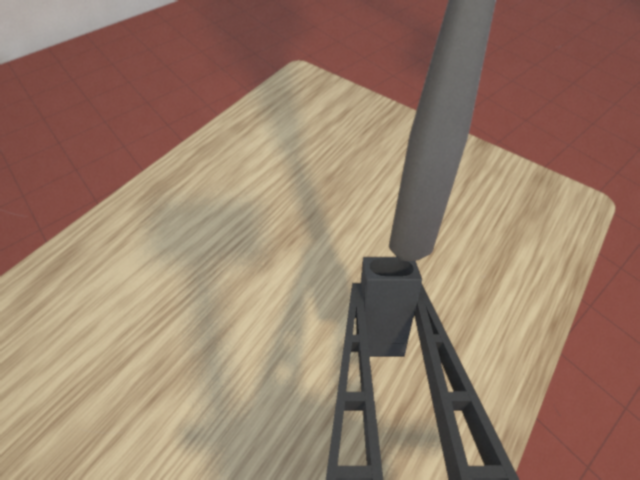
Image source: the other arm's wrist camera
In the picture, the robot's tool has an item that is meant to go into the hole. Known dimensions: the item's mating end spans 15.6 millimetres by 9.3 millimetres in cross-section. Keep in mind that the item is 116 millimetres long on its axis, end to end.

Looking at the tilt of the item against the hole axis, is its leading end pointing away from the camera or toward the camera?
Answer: away

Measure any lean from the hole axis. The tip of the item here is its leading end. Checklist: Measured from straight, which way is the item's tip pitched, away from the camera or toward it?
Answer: The tip is pitched 6° away from the camera.

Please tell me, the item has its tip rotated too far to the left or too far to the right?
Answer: Too far to the left.

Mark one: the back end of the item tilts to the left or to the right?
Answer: right

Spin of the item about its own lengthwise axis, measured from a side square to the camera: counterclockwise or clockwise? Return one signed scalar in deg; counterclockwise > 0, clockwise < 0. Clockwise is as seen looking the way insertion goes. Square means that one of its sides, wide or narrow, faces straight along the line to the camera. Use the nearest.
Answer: 21

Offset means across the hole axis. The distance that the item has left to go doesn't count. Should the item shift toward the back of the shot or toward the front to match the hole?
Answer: Toward the back

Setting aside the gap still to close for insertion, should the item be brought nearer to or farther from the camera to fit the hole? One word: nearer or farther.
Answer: farther

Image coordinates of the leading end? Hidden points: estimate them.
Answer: (408, 255)

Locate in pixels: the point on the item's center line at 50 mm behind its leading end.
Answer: (442, 117)

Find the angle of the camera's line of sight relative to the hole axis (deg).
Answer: 52°

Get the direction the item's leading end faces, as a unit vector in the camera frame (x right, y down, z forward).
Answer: [-0.01, 0.76, 0.65]

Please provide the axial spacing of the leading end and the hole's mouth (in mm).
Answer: 8.1 mm

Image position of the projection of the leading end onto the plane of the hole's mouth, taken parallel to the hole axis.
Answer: (405, 272)
